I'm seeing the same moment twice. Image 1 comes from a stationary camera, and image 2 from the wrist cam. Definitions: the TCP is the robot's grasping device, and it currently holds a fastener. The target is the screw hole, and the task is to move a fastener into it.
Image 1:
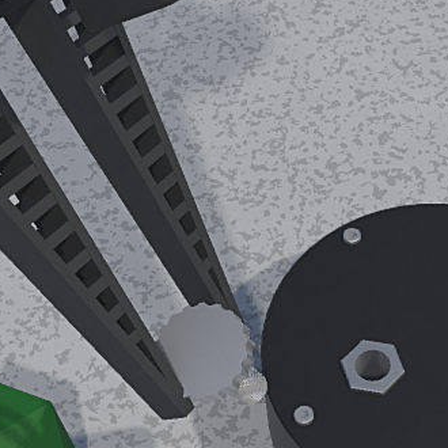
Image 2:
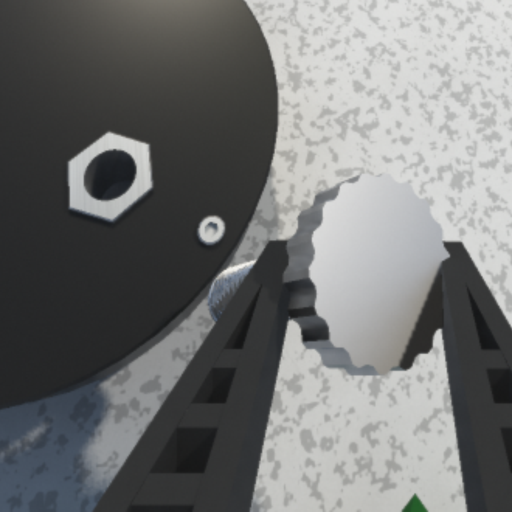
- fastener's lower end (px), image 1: [250, 387]
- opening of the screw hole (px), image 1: [372, 365]
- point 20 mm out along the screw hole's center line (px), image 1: [372, 334]
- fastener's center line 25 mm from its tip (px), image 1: [231, 373]
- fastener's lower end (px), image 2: [231, 297]
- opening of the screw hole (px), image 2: [110, 174]
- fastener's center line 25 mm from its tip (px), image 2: [283, 286]
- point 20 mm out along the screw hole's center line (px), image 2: [101, 154]
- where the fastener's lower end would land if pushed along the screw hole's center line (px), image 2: [228, 302]
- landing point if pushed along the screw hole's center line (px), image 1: [253, 410]
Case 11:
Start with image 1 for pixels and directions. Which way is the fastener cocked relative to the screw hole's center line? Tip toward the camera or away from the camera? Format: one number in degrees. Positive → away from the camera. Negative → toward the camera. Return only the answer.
18.5
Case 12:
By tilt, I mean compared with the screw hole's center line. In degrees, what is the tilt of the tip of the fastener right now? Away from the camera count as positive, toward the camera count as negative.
+18.5°
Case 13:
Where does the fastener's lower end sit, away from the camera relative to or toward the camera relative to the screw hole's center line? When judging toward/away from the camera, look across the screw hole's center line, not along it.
toward
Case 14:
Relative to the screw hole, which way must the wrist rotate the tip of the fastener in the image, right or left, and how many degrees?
Left, 11.0 degrees
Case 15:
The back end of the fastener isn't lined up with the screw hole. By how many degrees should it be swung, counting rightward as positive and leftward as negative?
+11.0°
